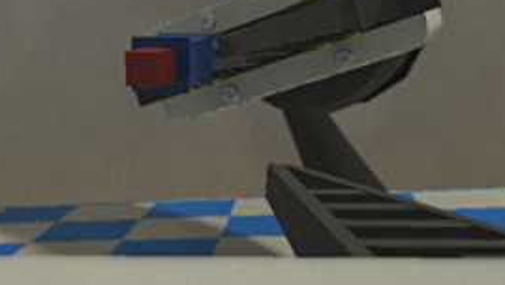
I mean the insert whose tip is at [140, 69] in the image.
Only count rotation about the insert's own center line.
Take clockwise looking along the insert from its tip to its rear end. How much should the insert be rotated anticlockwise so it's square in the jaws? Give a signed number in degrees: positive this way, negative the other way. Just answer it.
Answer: 20

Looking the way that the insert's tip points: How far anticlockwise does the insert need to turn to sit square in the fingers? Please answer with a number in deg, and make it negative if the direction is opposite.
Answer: -20

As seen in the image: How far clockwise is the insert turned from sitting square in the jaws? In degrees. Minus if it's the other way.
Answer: 20
